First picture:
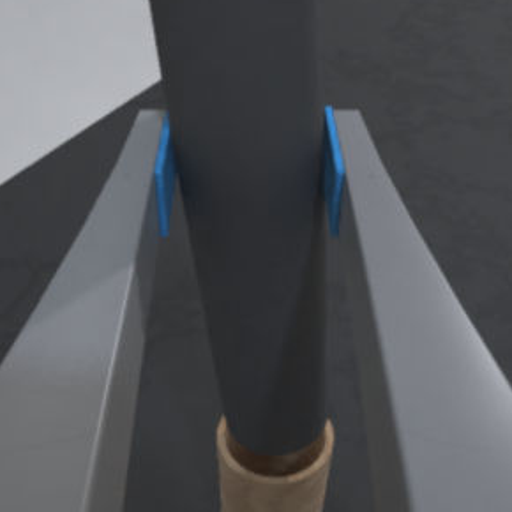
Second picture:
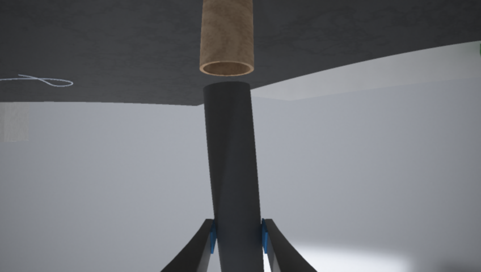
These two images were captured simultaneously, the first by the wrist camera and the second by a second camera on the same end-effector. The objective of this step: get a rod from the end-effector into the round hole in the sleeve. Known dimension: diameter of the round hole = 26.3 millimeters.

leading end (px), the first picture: [276, 412]
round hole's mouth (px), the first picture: [275, 435]
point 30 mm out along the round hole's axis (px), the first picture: [278, 364]
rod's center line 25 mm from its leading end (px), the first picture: [270, 352]
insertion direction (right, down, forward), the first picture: [0.00, 0.88, 0.47]
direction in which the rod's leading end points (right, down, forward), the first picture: [0.08, 0.87, 0.49]
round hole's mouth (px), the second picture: [226, 69]
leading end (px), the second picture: [226, 87]
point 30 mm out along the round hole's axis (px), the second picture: [226, 123]
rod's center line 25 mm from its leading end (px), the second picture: [230, 133]
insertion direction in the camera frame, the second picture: [0.00, -1.00, 0.00]
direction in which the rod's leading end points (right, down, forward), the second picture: [-0.08, -1.00, 0.03]
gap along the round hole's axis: 10.5 mm
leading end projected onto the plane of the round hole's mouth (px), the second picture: [226, 69]
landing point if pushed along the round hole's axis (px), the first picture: [275, 434]
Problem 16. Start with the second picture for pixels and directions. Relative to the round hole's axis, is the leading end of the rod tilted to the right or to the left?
left
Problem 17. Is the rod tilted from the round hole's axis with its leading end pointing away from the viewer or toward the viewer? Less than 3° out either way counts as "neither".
neither
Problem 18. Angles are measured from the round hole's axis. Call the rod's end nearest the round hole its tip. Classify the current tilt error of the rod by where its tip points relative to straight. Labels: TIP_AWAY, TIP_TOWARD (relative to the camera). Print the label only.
TIP_AWAY
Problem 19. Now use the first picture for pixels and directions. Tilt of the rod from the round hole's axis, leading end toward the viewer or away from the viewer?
away
